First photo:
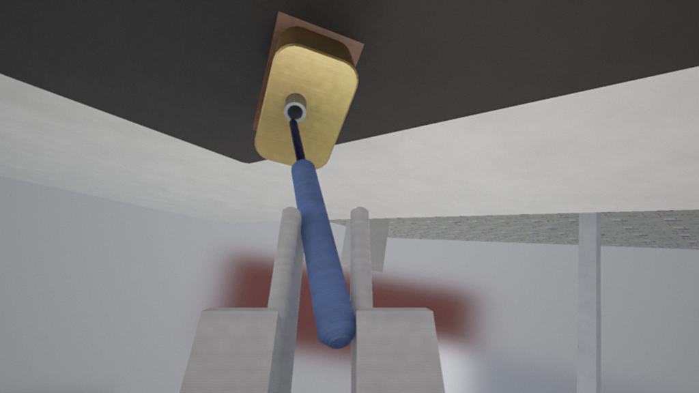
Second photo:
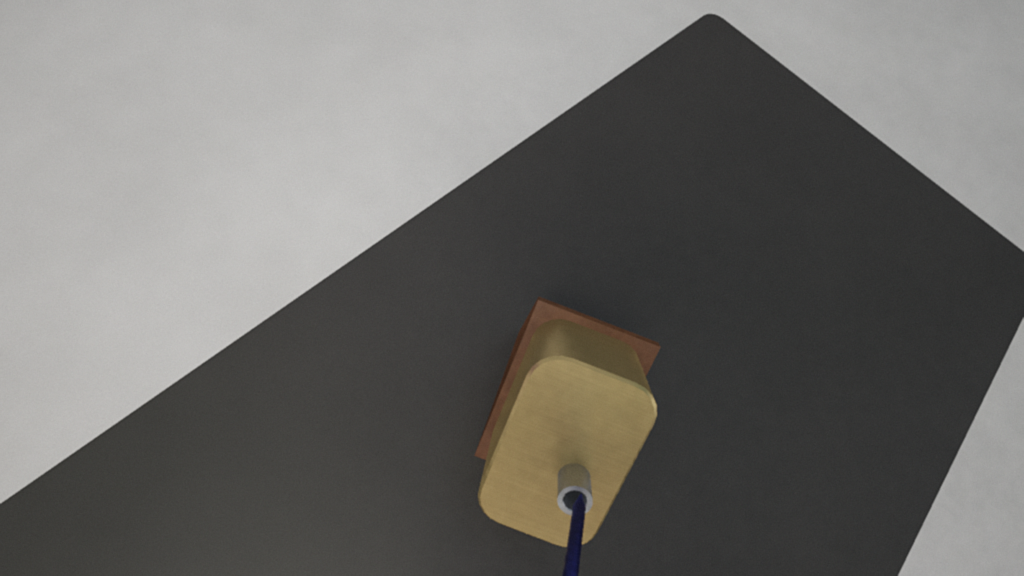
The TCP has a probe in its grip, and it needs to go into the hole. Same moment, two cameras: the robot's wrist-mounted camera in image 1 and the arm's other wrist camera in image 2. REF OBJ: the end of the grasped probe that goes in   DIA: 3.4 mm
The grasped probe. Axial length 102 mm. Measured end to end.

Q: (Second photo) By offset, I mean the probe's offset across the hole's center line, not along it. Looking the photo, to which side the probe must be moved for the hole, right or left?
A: Left

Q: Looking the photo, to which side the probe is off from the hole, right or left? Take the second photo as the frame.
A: Right

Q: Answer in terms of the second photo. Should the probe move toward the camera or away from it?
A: away

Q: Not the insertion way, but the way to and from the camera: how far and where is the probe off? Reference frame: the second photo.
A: 2 mm too close to the camera

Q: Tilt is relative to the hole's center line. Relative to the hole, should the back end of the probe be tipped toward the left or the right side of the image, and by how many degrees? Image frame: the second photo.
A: Toward the right side, 7.4 degrees

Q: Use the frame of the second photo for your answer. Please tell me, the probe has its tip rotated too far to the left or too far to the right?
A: Too far to the right.
